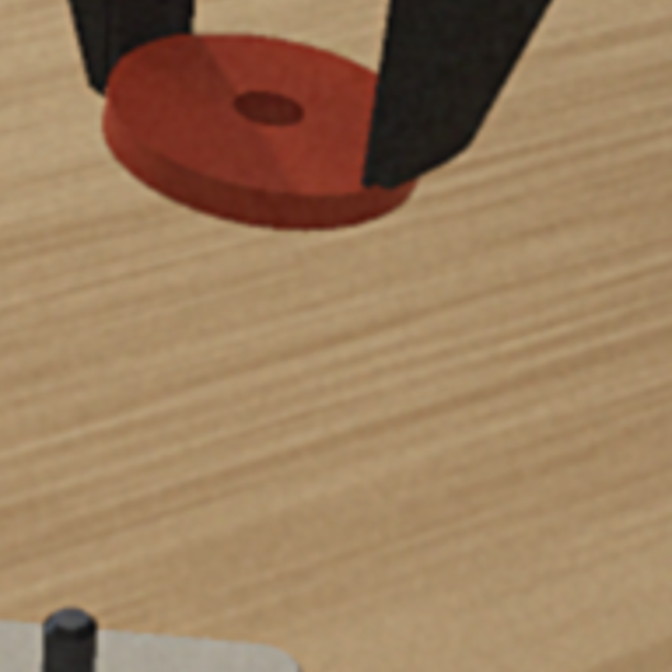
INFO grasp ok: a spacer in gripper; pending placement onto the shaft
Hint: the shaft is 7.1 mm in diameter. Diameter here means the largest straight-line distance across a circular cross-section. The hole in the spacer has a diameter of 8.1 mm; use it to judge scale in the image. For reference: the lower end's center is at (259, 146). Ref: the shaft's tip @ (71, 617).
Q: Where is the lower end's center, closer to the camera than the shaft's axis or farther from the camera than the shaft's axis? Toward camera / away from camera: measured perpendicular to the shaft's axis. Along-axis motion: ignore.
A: Farther
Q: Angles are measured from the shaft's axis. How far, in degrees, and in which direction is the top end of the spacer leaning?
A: 8° to the right
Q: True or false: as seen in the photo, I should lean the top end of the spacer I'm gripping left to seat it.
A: True
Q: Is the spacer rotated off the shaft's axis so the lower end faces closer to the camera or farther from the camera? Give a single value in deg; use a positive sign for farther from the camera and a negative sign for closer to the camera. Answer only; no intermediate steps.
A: 6
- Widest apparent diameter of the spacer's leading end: 321 px
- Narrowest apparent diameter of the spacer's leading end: 153 px
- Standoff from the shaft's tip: 52.0 mm
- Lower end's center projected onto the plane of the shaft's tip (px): (215, 537)
